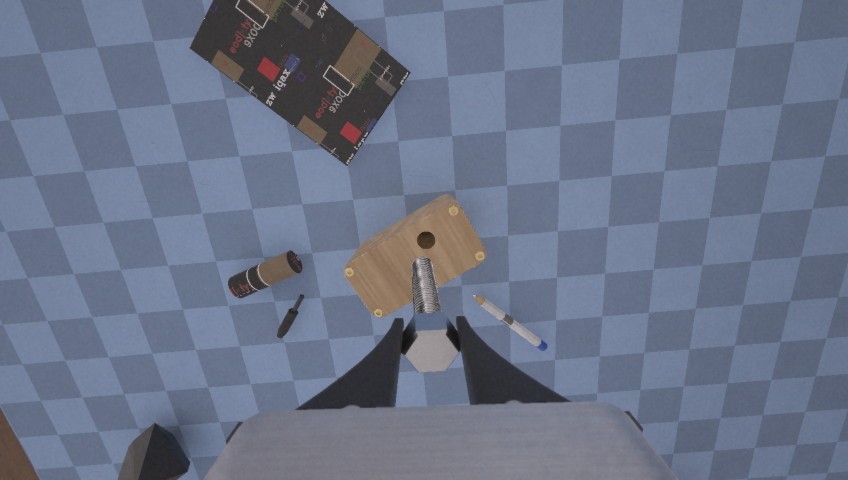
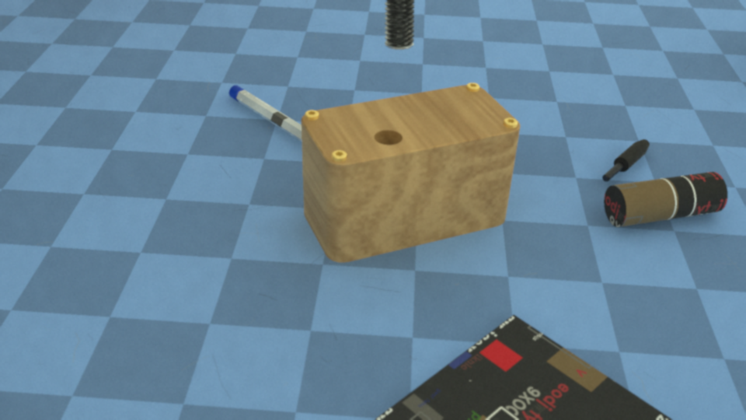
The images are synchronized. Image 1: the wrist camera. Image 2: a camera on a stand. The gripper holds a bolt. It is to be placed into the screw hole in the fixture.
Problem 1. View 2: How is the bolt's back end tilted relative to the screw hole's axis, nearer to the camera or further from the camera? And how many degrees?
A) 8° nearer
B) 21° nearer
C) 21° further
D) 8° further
D

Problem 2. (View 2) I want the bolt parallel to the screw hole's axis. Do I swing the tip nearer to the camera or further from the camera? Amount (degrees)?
further, 8°

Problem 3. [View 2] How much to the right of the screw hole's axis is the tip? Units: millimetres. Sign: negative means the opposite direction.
+2.7

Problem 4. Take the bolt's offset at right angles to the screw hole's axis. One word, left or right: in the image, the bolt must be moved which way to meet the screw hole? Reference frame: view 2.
left

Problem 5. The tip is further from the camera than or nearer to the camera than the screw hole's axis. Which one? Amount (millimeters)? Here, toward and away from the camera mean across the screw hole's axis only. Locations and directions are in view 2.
further, 3.0 mm

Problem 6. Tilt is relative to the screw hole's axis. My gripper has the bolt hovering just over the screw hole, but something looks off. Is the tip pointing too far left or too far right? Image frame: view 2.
Too far right.

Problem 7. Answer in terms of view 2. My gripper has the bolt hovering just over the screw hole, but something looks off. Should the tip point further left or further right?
Further left.
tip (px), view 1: (422, 265)
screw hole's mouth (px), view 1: (426, 240)
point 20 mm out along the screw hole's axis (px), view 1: (426, 248)
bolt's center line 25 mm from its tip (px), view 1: (424, 290)
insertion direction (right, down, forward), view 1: [0.00, -0.27, 0.96]
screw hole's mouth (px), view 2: (388, 137)
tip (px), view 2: (399, 45)
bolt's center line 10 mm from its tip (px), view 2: (399, 20)
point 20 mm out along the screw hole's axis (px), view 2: (390, 96)
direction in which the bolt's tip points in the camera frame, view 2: [0.01, 0.88, 0.47]
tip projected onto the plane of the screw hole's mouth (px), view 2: (394, 134)
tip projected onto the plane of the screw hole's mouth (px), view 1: (422, 245)

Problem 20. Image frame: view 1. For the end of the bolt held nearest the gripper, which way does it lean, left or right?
right

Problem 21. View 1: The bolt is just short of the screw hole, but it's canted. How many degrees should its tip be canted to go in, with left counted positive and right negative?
-3°
